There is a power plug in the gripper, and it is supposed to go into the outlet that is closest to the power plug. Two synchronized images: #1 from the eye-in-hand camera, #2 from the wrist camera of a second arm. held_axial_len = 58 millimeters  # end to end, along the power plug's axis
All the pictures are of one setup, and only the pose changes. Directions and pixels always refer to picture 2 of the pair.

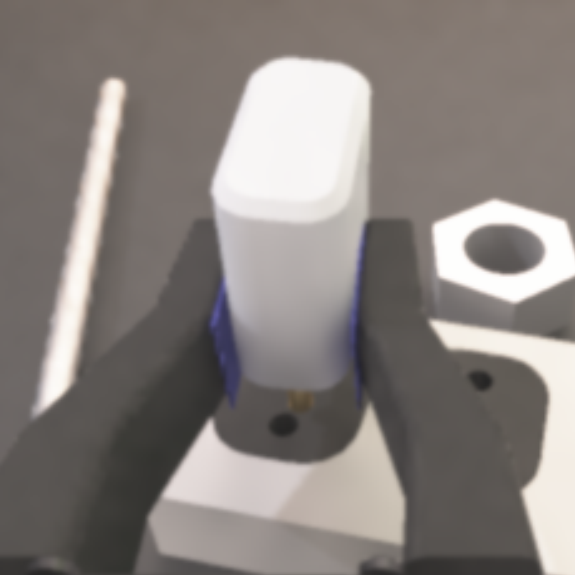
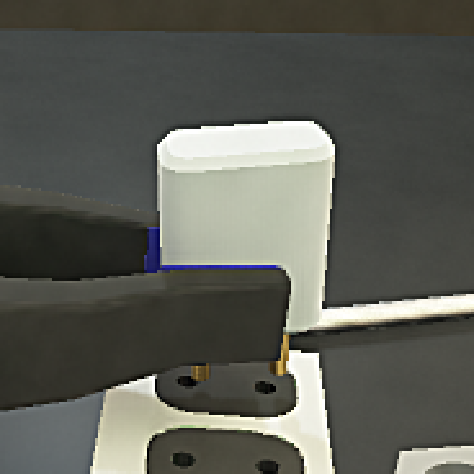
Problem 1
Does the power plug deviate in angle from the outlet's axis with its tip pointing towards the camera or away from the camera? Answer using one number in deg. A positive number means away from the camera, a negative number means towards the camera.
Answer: +4
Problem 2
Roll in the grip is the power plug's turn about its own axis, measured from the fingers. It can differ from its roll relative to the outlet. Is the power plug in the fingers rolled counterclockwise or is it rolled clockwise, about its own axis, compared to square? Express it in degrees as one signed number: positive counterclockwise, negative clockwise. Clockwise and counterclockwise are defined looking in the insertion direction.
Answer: -4
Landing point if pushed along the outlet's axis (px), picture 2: [237, 388]

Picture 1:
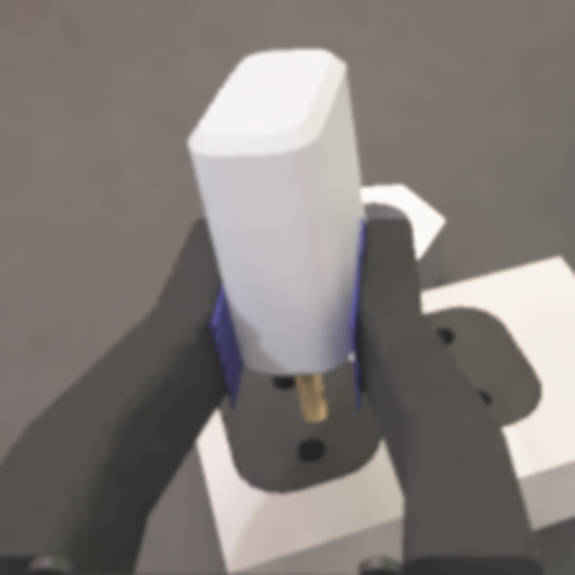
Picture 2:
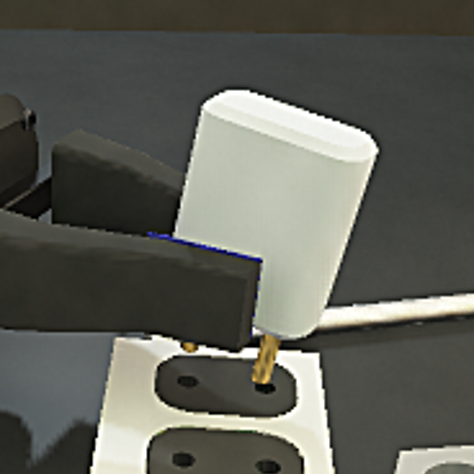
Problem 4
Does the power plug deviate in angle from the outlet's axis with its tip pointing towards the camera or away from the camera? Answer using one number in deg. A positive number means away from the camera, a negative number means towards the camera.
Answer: -2
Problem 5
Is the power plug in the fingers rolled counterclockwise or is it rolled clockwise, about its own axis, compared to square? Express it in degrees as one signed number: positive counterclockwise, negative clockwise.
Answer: -4
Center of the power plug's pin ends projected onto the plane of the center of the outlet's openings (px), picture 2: [220, 396]
